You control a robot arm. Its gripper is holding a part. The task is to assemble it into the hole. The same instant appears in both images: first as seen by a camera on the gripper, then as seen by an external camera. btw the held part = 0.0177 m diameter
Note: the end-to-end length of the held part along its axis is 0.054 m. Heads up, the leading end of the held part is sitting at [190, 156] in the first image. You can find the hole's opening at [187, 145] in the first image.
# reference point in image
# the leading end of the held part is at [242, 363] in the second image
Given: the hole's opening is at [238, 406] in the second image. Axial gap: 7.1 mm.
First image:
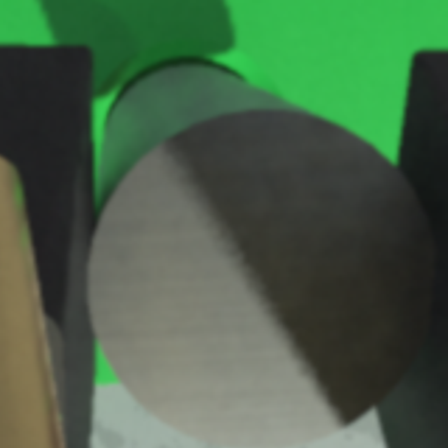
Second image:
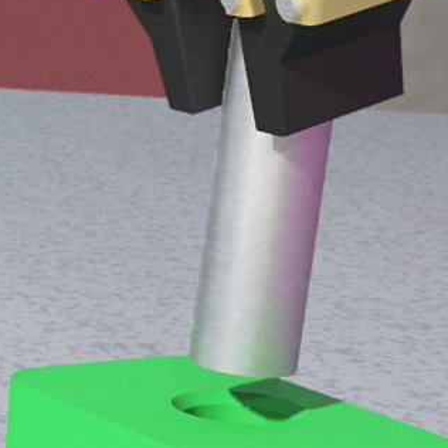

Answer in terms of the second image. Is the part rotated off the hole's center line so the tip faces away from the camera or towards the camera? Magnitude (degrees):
0°
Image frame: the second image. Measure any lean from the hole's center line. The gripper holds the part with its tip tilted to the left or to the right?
The tip is tilted to the left.
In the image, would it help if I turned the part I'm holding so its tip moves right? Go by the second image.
Yes
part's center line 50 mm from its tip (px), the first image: [252, 266]
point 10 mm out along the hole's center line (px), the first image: [191, 161]
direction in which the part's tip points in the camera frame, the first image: [-0.01, -0.18, 0.98]
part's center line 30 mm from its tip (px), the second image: [268, 179]
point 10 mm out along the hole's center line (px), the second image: [243, 346]
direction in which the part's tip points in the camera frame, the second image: [-0.14, 0.98, 0.17]
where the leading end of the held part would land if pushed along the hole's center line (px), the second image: [238, 406]
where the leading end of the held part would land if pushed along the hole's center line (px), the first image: [187, 145]
